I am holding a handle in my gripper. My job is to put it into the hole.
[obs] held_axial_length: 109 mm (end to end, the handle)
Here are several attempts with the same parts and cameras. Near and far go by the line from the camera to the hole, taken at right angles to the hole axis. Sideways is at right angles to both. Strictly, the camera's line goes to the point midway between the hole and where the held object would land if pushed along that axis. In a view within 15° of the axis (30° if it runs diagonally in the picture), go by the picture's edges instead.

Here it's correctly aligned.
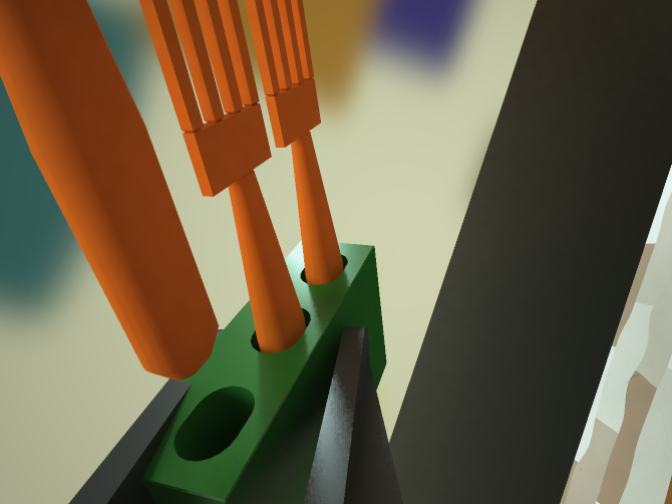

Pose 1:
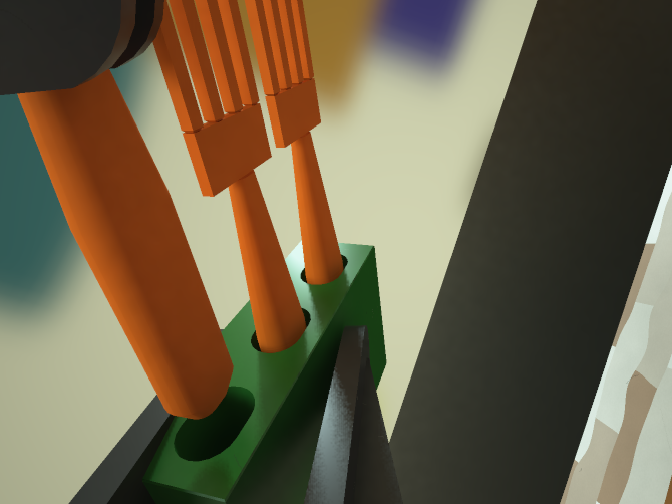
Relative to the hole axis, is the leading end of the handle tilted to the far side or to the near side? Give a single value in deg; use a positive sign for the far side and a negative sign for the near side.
0
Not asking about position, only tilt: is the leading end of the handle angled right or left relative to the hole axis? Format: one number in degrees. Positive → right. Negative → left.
0
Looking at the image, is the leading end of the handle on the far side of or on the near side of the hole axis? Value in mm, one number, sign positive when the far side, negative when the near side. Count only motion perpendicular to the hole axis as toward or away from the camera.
0.1
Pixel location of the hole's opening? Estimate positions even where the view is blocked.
[216, 420]
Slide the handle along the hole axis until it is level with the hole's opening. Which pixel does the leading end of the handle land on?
[215, 419]
